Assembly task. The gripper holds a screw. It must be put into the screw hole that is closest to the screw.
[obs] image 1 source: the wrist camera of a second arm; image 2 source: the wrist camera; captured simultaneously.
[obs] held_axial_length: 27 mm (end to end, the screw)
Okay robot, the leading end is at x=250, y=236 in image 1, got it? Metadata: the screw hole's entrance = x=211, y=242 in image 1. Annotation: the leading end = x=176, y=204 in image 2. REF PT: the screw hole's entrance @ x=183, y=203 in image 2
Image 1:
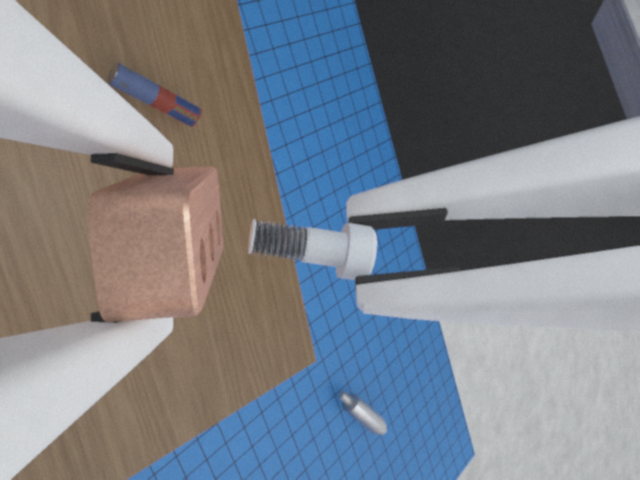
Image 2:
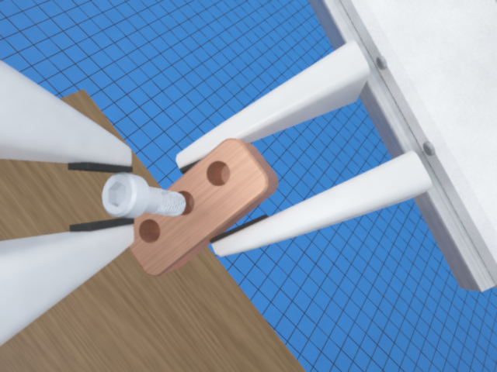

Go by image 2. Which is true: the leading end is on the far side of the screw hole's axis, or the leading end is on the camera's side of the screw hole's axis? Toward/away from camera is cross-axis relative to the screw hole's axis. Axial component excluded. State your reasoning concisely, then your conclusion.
Image 2: leading end at x=176, y=204, screw hole at x=183, y=203
Image 1: leading end at x=250, y=236, screw hole at x=211, y=242
Let g be the gap along the axis, d the offset away from image 2's camera, and s the offset downward in image 2
s ≈ 0.3 mm
In image 2 it looks 2.2 mm out along the axis: 0.43 g + 0.9 d = 2.2
In image 1 it looks 8.3 mm out along the axis: 0.99 g + 0.1 d + 0.04 s = 8.3
Solving: g = 8.5 mm, d = -1.6 mm
=> camera's side
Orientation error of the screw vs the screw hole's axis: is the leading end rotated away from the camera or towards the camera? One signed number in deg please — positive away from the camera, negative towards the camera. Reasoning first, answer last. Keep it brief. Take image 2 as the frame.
Leading end at x=176, y=204
20 mm back along its center line: x=134, y=197
If it were straight, that would be at x=144, y=207
The difference has a component of 10.1 px away from the camera
At about 3.12 px/mm, that's 10.1 / 3.12 = 3.2 mm
Its back end leans asin(3.2 / 20) = 9° that way, so its leading end points towards the camera
=> -9
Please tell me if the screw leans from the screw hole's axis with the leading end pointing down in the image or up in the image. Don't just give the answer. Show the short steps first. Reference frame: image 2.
Leading end at x=176, y=204
20 mm back along its center line: x=134, y=197
If it were straight, that would be at x=144, y=207
The difference has a component of 11.7 px up in the image
At about 3.53 px/mm, that's 11.7 / 3.53 = 3.3 mm
Its back end leans asin(3.3 / 20) = 9° that way, so its leading end points down in the image
=> down
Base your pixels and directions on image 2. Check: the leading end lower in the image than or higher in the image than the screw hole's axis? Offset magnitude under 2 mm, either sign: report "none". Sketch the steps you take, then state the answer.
Leading end at x=176, y=204, screw hole at x=183, y=203
Gap along the axis ≈ 8.5 mm
Pushed straight in, it lands at x=187, y=203
Its miss has a component of 0.8 px down in the image
Scale that way ≈ 2.89 px/mm
Offset = 0.8 / 2.89 = 0.3 mm
=> none
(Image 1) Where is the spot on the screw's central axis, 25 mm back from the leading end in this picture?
x=361, y=253
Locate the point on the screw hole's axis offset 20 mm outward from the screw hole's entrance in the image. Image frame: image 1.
x=303, y=236
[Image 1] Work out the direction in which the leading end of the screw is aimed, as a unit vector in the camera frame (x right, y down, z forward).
[-0.97, -0.15, -0.17]
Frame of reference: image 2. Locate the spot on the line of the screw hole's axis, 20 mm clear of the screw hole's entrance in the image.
x=154, y=205
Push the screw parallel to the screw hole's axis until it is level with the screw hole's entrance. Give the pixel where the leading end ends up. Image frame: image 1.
x=210, y=238
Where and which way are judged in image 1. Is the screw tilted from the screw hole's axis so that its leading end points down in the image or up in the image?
up
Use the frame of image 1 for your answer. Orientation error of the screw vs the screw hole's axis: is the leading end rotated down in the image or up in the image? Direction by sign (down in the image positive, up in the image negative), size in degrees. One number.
-12
